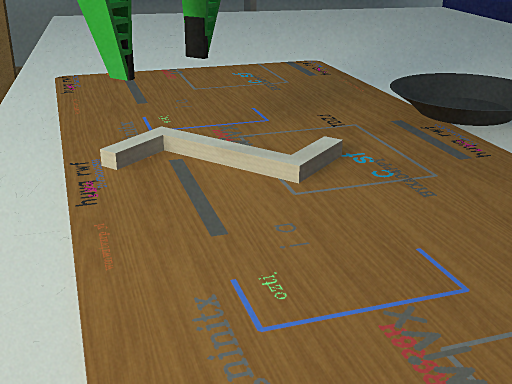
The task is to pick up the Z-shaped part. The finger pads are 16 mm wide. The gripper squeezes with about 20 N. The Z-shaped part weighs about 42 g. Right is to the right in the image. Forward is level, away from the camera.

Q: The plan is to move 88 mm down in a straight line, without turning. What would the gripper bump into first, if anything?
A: The Z-shaped part
